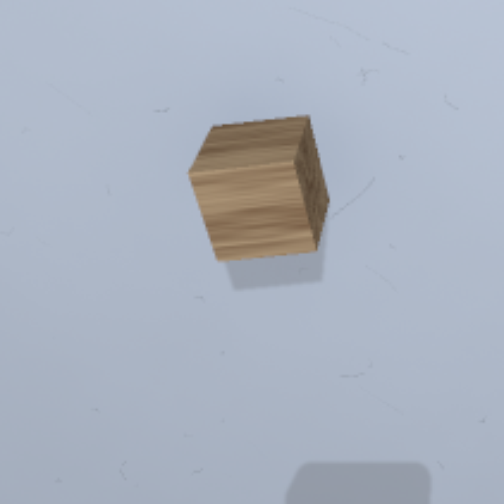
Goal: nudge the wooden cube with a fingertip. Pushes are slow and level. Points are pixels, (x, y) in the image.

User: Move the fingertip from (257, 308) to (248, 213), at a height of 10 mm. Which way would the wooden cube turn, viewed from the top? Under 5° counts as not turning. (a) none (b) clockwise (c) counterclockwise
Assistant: b
